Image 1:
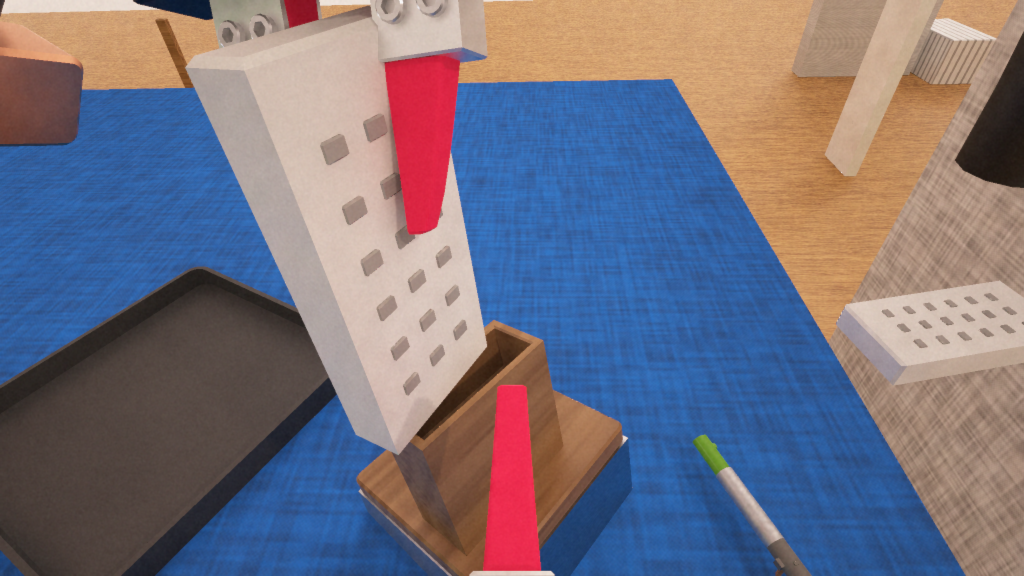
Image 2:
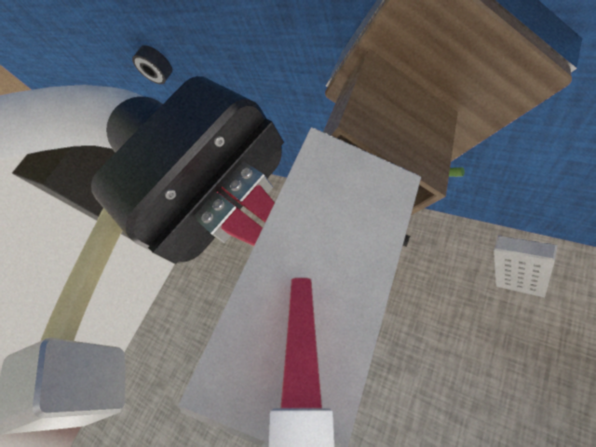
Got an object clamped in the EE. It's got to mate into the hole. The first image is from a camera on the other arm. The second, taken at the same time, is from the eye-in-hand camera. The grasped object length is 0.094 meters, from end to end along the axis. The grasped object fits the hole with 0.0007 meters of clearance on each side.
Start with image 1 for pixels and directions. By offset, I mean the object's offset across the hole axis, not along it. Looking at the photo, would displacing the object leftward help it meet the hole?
No
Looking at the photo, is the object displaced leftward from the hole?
Yes
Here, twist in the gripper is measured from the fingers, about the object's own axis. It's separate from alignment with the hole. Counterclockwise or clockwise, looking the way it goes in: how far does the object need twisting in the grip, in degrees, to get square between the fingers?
counterclockwise, 13 degrees
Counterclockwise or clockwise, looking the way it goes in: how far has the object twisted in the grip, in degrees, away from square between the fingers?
clockwise, 13 degrees
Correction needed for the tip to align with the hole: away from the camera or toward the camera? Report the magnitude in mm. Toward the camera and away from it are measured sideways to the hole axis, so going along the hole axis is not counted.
away, 2 mm
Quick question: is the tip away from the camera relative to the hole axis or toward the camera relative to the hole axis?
toward
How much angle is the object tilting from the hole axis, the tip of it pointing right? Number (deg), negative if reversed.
-3
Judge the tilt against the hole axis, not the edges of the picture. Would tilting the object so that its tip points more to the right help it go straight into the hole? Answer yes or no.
yes
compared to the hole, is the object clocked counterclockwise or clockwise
counterclockwise
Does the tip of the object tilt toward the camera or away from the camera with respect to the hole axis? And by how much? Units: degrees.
away, 5 degrees
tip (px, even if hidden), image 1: (427, 390)
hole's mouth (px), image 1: (462, 376)
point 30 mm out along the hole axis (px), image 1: (436, 292)
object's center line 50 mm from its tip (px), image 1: (382, 242)
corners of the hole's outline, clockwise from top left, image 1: (387, 413), (494, 326), (530, 342), (423, 438)
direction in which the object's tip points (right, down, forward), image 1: [0.11, 0.79, 0.60]
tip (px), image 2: (360, 160)
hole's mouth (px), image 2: (376, 177)
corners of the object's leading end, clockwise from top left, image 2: (315, 128), (416, 174), (401, 189), (308, 147)
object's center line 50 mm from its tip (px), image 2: (314, 282)
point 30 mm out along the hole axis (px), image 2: (358, 241)
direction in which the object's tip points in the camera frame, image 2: [0.36, -0.84, 0.41]
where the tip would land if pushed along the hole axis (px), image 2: (360, 158)
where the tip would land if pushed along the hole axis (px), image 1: (428, 392)
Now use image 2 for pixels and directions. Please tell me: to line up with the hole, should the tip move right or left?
right
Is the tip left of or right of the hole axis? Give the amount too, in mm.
left, 8 mm
